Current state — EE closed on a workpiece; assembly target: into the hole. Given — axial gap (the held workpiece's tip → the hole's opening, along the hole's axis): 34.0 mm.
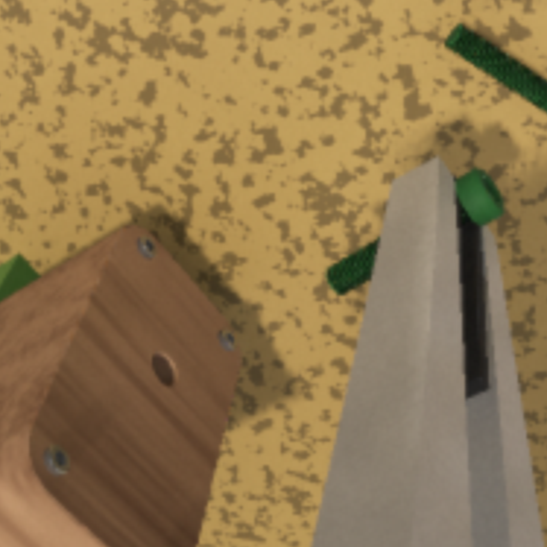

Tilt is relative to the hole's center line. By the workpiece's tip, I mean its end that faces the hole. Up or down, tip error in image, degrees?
Down 3°

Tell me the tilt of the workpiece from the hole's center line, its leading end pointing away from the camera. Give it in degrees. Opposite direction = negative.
2
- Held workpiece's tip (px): (334, 281)
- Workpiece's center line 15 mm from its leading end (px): (416, 233)
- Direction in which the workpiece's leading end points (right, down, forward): [-0.82, 0.50, 0.28]
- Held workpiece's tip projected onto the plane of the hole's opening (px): (164, 368)
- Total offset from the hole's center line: 0.3 mm
